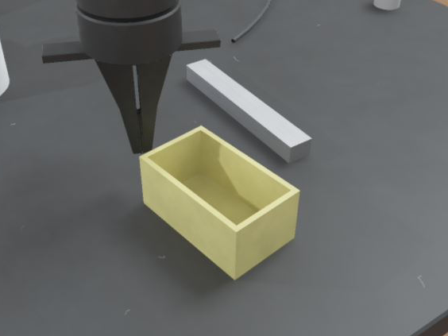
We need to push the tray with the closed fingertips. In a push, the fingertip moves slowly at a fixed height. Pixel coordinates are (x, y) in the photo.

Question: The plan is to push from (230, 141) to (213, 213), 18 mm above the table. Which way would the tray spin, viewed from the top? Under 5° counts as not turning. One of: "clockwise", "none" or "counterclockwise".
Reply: counterclockwise
